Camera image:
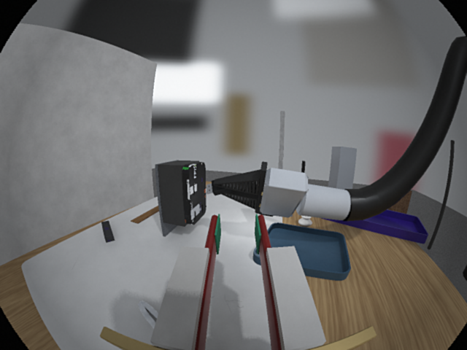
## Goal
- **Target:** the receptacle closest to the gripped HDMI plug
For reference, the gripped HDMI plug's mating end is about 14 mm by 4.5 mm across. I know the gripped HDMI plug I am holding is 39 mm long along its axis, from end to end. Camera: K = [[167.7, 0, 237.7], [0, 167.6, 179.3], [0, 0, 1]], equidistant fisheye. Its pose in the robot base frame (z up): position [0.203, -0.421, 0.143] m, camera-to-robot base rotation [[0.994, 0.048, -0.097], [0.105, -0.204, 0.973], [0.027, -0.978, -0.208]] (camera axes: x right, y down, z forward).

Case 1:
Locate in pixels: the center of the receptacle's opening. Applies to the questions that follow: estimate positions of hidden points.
(193, 190)
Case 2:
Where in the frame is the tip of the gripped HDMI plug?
(206, 189)
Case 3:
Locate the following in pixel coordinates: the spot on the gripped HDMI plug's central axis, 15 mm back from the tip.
(217, 187)
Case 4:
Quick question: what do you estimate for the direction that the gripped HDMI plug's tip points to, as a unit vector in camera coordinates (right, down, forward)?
[-0.96, 0.26, 0.07]
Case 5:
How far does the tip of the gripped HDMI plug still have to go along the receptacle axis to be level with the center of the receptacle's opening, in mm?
20 mm
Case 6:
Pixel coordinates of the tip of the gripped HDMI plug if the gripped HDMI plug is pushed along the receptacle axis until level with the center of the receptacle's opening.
(193, 188)
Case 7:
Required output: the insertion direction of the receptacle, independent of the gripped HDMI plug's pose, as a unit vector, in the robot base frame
[-1.00, 0.07, 0.00]
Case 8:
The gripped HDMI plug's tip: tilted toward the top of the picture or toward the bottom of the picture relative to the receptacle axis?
Down
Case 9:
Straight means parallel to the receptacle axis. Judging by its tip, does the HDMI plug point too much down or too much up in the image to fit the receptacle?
down
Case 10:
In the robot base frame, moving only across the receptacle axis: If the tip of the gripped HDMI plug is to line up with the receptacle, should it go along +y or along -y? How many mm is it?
Hard to tell from this view: somewhere between 10 mm -y and 2 mm +y. I'd look again from closer, or from another side.
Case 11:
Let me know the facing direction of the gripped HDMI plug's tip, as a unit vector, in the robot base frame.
[-0.95, -0.08, -0.30]
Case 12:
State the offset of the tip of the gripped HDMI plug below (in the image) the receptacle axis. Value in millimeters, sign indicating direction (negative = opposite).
-2
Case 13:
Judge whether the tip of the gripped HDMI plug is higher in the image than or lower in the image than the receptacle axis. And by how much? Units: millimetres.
Higher, 2 mm
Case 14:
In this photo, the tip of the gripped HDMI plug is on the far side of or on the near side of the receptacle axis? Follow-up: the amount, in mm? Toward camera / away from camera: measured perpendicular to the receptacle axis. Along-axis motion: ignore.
Can't tell exactly from this view: probably between 4 mm to the near side and 10 mm to the far side. A closer look or another angle would help.
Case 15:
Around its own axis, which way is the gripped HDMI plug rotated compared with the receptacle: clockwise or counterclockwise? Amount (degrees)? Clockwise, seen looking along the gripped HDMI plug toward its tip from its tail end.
Unclear from this view: somewhere between 57.0° clockwise and 11.0° clockwise. I'd look again from closer, or from another side.
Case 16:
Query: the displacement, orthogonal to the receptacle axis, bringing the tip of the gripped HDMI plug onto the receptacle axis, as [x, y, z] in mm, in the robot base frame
[0.0, 0.0, -2.2]
